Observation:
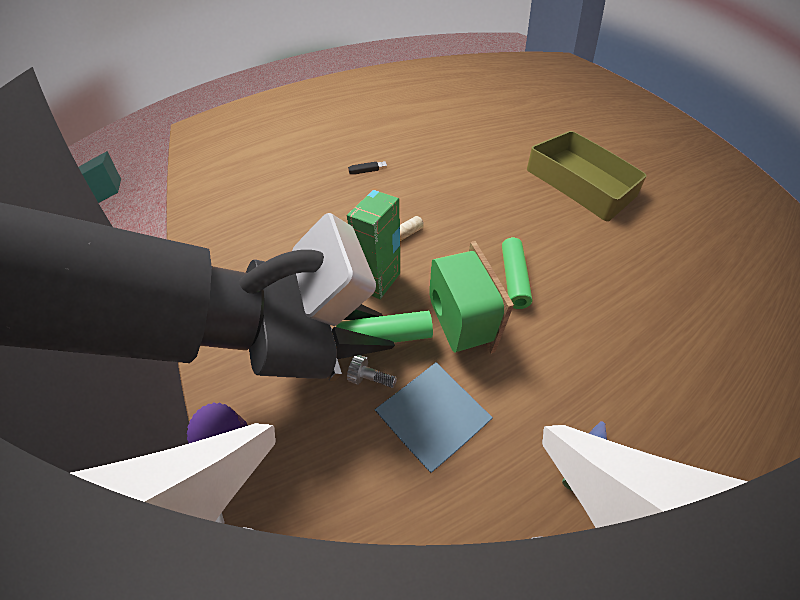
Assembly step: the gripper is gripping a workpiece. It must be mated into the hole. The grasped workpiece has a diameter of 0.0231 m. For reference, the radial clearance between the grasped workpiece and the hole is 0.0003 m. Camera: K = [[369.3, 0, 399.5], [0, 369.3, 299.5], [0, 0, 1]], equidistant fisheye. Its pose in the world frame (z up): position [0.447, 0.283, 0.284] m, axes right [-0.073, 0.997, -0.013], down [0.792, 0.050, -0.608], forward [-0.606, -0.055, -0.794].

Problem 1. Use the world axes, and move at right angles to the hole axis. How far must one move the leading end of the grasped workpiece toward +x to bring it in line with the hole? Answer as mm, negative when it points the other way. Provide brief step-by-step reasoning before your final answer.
Move toward the bottom of the picture ≈ -16.4 mm, along [0.78, 0.30, -0.55]
Move further from the camera ≈ 6.7 mm, along [-0.51, -0.19, -0.84]
x: -16.4 × 0.78 + 6.7 × -0.51 = -16.2 mm
Final answer: -16.2
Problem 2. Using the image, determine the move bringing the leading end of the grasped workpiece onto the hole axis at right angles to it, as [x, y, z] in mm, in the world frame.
[-16.2, -6.2, 3.3]
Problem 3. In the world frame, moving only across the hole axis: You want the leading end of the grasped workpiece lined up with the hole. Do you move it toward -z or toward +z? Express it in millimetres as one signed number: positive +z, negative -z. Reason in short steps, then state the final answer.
Move toward the bottom of the picture ≈ -16.4 mm, along [0.78, 0.30, -0.55]
Move further from the camera ≈ 6.7 mm, along [-0.51, -0.19, -0.84]
z: -16.4 × -0.55 + 6.7 × -0.84 = 3.4 mm
Final answer: +3.4
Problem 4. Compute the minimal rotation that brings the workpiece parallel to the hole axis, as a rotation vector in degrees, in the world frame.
[0, 0, 8]
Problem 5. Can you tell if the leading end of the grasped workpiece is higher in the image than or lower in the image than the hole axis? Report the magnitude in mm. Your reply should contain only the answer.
16.4 mm lower
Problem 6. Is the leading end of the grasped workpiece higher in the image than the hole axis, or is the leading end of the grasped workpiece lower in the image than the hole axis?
lower
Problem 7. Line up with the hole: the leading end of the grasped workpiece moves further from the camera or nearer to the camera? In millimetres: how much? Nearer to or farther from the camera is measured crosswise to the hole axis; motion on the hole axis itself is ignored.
Can't tell exactly from this view: somewhere between 3.0 mm further and 17.0 mm further. I'd look again from closer, or from another side.
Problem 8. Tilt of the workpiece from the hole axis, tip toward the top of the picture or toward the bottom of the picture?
down
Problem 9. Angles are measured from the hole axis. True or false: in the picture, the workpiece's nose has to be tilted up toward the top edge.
True
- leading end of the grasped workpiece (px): [430, 324]
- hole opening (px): [437, 302]
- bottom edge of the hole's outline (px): [440, 315]
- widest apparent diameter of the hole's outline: 27 px
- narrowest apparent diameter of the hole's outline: 7 px
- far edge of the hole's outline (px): [434, 303]
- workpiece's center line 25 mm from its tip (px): [400, 327]
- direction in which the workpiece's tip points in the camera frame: [0.99, -0.12, 0.08]
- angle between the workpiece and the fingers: 38°
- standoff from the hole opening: 12.6 mm
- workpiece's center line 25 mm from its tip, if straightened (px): [401, 331]
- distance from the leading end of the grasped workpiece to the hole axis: 17.7 mm
